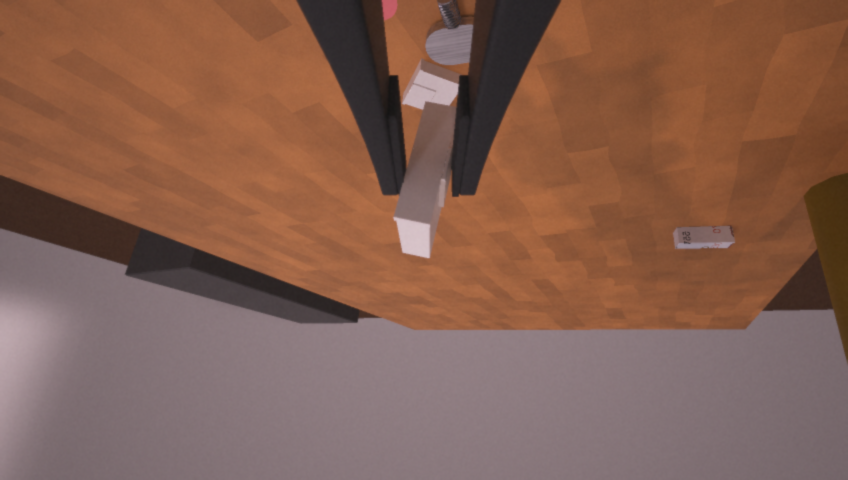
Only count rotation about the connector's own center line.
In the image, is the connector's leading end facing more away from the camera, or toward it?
Away
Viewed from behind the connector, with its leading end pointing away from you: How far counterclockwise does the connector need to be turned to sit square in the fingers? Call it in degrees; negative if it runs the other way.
13
